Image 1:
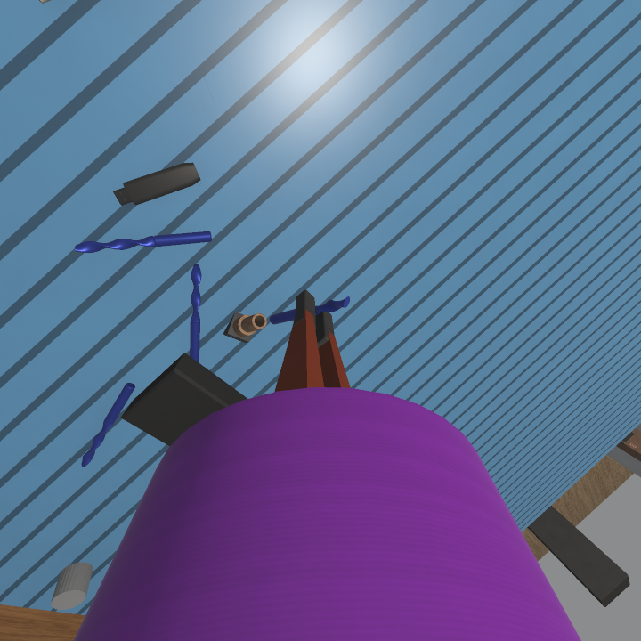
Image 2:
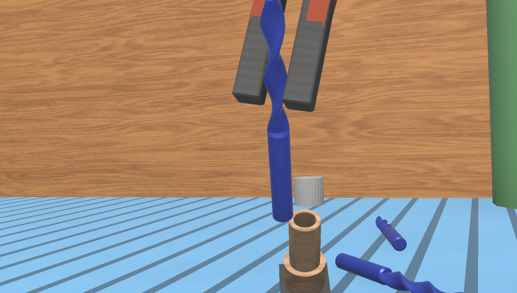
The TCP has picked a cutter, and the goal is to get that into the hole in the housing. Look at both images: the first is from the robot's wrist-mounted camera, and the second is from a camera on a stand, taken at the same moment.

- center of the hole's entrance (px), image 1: [259, 321]
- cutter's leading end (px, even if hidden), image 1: [273, 319]
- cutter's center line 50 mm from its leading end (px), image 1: [316, 309]
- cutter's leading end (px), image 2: [282, 216]
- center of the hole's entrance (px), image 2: [304, 219]
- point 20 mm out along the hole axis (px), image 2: [305, 172]
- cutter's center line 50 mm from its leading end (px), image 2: [275, 83]
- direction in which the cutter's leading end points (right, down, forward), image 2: [0.06, 0.83, 0.56]
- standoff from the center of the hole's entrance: 0.004 m
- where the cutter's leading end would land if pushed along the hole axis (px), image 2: [283, 226]
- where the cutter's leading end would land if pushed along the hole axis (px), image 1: [270, 320]
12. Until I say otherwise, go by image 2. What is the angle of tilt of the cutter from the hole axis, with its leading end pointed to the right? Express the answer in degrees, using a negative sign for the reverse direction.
1
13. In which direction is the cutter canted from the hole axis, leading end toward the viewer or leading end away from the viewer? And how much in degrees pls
toward, 1°
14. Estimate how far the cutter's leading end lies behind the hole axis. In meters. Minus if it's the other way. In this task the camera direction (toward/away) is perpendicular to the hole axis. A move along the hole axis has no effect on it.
-0.004
